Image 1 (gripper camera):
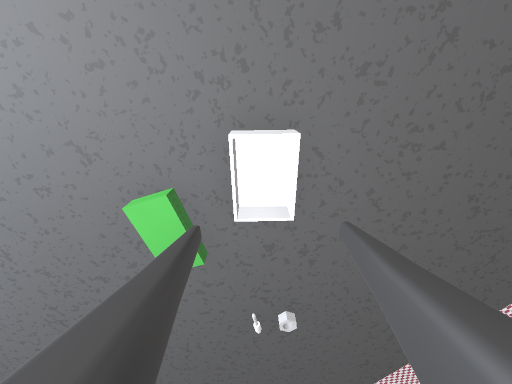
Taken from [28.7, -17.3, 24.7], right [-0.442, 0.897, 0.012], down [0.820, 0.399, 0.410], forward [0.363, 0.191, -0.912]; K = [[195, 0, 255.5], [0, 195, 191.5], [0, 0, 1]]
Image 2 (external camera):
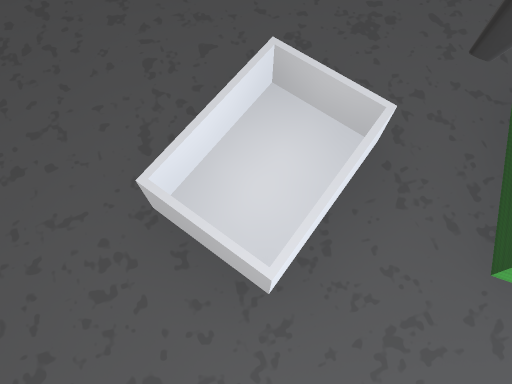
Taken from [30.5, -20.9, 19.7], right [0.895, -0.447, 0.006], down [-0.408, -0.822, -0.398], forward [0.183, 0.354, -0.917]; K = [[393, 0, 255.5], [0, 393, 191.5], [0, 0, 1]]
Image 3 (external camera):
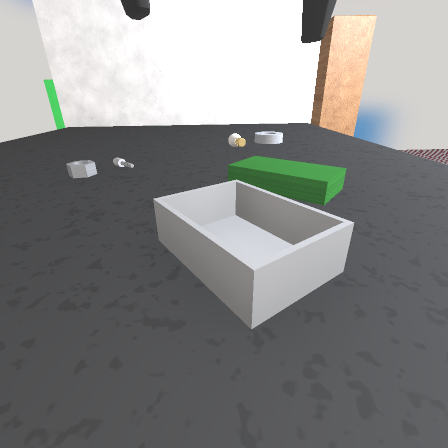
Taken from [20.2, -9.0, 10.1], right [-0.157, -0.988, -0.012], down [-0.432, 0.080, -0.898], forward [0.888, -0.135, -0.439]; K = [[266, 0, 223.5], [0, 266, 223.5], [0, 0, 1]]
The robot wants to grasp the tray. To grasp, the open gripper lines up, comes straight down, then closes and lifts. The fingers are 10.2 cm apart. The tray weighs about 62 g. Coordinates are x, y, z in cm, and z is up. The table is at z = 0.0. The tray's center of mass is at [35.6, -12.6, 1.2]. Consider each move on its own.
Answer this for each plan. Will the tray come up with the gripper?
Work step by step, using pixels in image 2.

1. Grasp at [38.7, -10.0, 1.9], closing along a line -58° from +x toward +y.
Open fingertips: [222, 59] and [384, 139]
Their height above the table: 1.9 cm
Way in: clear.
The fingers overlap it by 1.5 cm from their tips.
Width at the pads: 7.6 cm
Once gripped, the pads press on it head-on.
Weight: about 62 g
Center of mass: [270, 162], 4.0 cm horizontally from the middle of where it's gripped
The pads can hold that.
Answer: Yes.

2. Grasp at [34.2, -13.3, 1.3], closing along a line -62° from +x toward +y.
Open fingertips: [176, 133] and [337, 239]
Their height above the table: 1.3 cm
Way in: clear.
The fingers overlap it by 2.1 cm from their tips.
Width at the pads: 7.6 cm
Once gripped, the pads press on it head-on.
Weight: about 62 g
Center of mass: [270, 162], 1.6 cm horizontally from the middle of where it's gripped
The pads can hold that.
Answer: Yes.

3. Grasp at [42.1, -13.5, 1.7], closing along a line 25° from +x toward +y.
Open fingertips: [333, 193] and [430, 66]
Their height above the table: 1.7 cm
Way in: a finger hits the tray at [343, 180].
Answer: No.

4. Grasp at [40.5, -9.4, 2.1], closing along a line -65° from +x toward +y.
Open fingertips: [250, 32] and [400, 124]
Their height above the table: 2.1 cm
Way in: clear.
The fingers overlap it by 1.3 cm from their tips.
They meet a corner or a slope.
That's too steep for friction to hold.
Answer: No.

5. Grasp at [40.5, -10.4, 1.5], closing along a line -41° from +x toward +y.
Open fingertips: [242, 77] and [420, 114]
Their height above the table: 1.5 cm
Way in: clear.
The fingers overlap it by 1.9 cm from their tips.
They meet a corner or a slope.
That's too steep for friction to hold.
Answer: No.

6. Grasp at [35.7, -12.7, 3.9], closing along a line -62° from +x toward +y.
Open fingertips: [191, 85] and [371, 197]
Their height above the table: 3.9 cm
Way in: clear.
Between the pads: nothing. They close 0.4 cm short of it.
Answer: No.

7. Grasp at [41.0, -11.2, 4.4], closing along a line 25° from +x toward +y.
Open fingertips: [297, 137] and [408, 7]
Their height above the table: 4.4 cm
Way in: clear.
Between the pads: nothing. They close 1.0 cm short of it.
Answer: No.
